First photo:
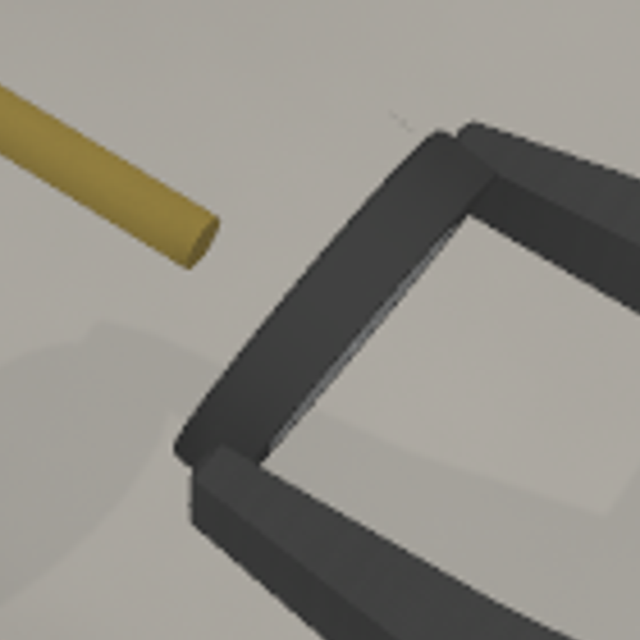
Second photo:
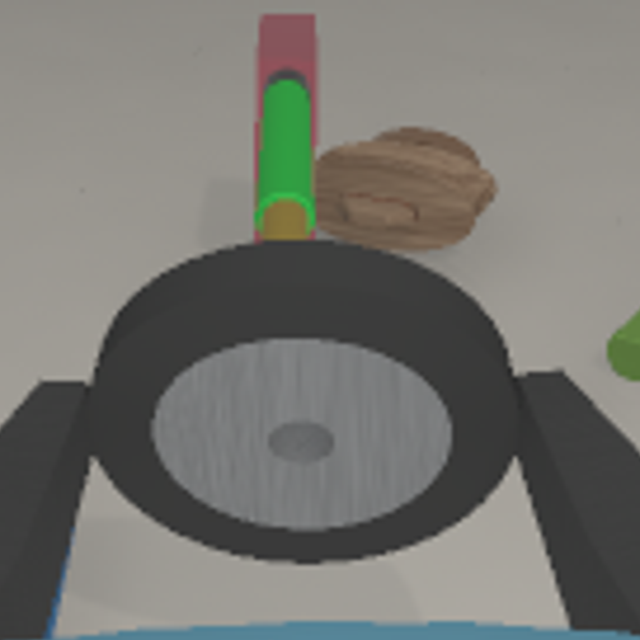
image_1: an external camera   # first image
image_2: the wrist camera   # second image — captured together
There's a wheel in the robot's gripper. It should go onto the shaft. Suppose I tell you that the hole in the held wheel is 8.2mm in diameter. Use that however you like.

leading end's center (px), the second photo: (304, 392)
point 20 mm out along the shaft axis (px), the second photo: (282, 412)
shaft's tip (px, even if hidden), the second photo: (283, 334)
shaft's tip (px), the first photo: (203, 243)
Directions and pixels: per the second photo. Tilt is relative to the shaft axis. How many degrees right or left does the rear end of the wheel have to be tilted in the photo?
2° right.
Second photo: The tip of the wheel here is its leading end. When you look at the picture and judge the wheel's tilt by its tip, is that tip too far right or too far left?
The tip is too far right.
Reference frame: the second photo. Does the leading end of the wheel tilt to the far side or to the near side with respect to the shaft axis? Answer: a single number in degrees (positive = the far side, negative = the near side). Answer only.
-12
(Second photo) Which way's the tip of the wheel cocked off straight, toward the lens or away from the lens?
Toward
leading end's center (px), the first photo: (304, 289)
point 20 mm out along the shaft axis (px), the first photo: (337, 326)
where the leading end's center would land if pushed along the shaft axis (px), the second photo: (303, 340)
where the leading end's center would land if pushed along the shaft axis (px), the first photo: (214, 234)
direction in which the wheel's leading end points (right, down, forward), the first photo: [-0.74, -0.62, 0.24]
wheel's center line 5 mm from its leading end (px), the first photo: (336, 315)
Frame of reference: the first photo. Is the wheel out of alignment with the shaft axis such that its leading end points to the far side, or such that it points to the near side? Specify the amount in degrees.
9° to the near side
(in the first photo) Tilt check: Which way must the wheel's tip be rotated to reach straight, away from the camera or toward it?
The tip must be rotated 9° away from the camera.
